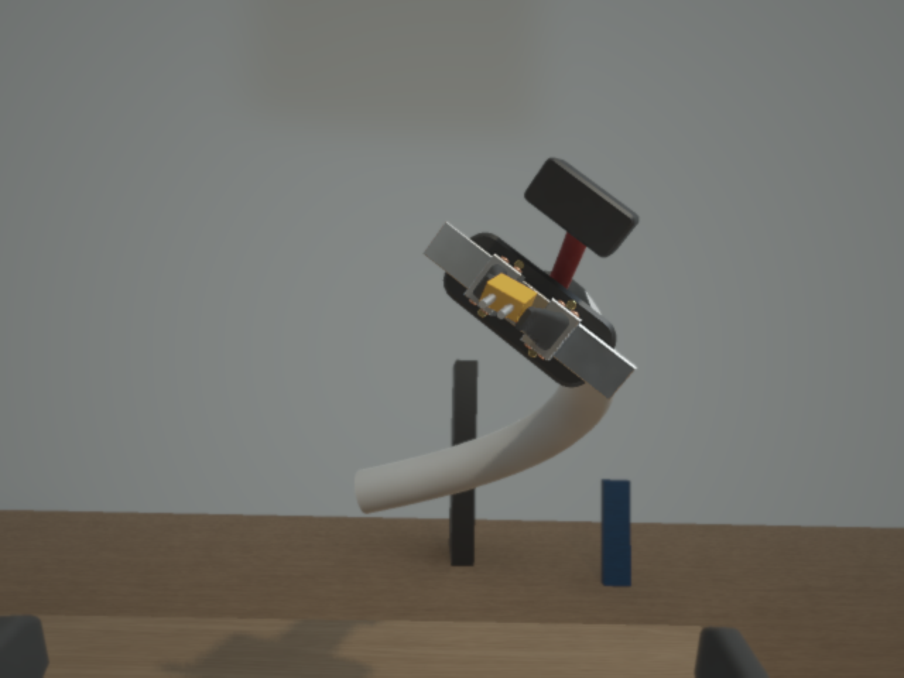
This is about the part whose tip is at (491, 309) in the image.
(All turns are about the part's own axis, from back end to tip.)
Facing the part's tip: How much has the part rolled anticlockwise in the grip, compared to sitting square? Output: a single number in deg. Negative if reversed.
8.9
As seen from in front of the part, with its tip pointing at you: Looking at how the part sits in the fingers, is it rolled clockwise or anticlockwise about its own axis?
anticlockwise
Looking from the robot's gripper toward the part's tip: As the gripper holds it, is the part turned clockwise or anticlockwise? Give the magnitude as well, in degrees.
clockwise, 8.9°
